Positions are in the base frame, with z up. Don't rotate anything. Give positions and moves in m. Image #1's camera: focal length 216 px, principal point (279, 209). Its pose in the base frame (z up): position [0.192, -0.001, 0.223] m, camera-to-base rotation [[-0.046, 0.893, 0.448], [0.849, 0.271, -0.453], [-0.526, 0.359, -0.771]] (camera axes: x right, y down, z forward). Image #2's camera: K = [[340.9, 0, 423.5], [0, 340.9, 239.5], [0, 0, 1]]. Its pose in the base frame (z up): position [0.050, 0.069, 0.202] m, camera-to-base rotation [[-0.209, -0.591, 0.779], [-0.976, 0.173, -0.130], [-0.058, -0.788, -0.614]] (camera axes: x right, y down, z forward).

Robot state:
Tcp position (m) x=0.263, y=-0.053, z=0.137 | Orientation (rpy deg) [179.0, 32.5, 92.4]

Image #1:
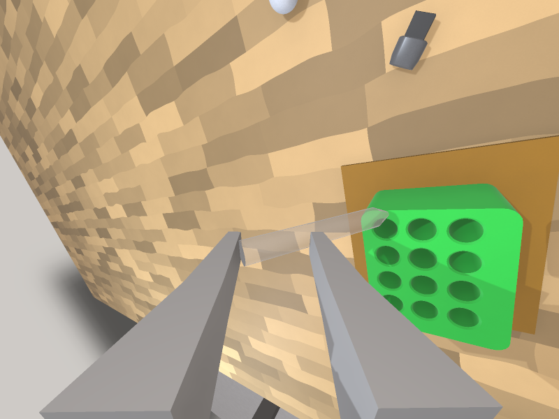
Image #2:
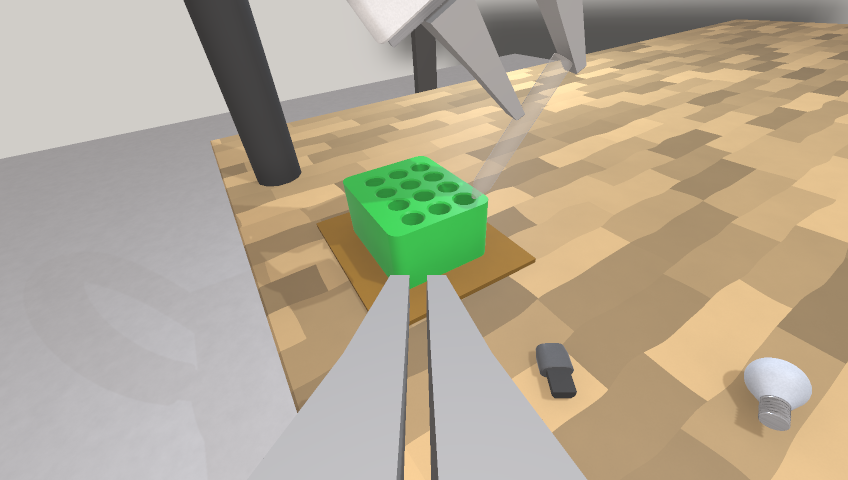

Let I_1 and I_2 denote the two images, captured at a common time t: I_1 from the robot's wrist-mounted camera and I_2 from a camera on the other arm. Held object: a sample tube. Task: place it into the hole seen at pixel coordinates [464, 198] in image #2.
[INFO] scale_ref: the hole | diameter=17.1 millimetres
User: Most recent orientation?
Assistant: [179.0, 32.5, 92.4]
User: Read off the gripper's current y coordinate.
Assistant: -0.053 m
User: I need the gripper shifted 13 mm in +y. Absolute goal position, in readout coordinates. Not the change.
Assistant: x=0.263, y=-0.040, z=0.137
